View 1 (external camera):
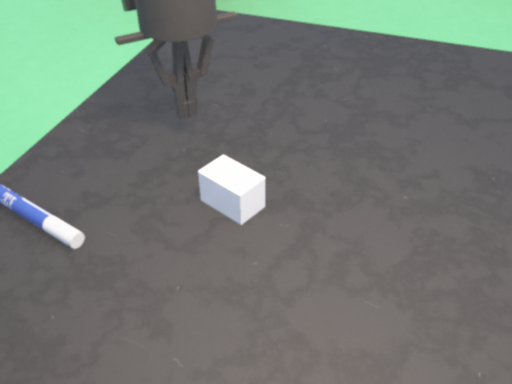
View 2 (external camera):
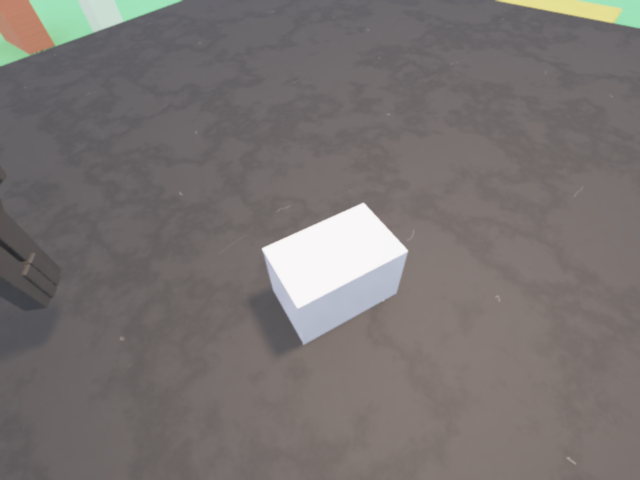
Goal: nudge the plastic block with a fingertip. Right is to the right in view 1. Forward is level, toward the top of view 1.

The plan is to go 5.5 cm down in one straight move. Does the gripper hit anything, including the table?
Yes.
